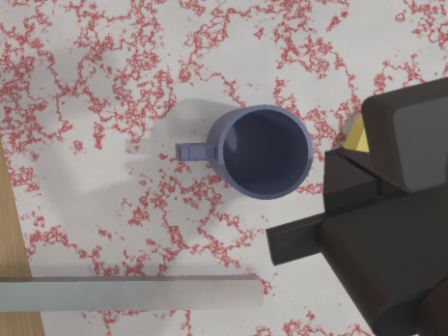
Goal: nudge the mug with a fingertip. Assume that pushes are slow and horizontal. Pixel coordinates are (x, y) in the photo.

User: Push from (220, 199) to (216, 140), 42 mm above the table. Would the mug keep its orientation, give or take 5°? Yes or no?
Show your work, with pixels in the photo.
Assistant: In the photo, it goes mostly up.
The center of mass is at (245, 149).
The push's line passes left of the center of mass.
Pushing up, left of the center of mass, turns it clockwise.
Answer: No
